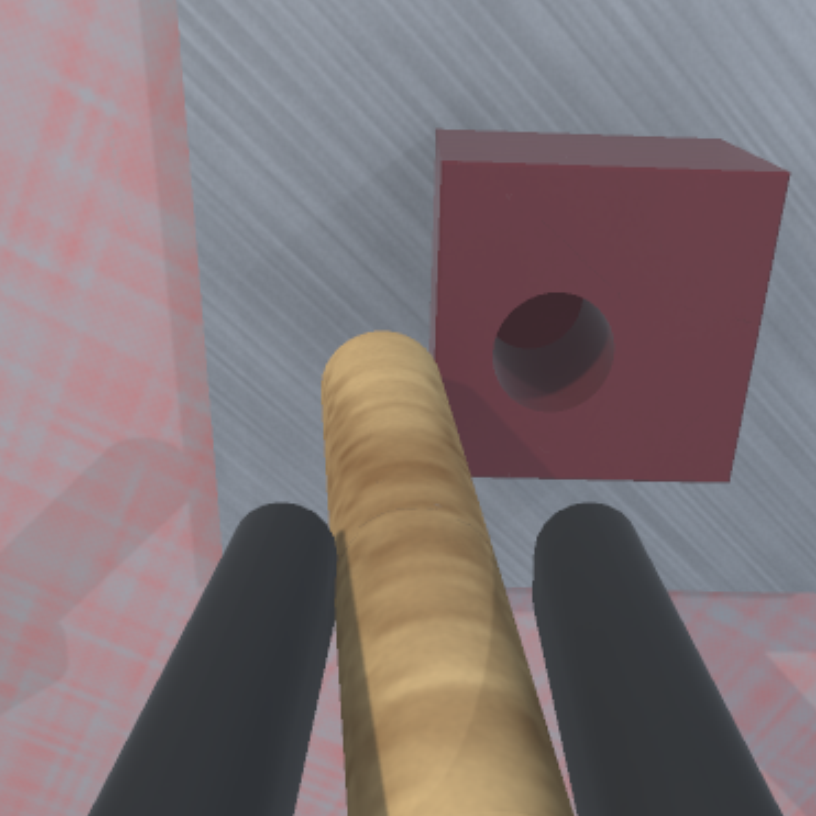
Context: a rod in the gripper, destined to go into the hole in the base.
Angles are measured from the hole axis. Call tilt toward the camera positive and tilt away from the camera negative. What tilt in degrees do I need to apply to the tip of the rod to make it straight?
-5°

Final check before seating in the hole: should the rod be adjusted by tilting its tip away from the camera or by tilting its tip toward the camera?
It should be adjusted by tilting its tip 5° away from the camera.

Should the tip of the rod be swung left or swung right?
It should be swung right.

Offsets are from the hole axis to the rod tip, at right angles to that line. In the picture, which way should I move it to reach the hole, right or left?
right
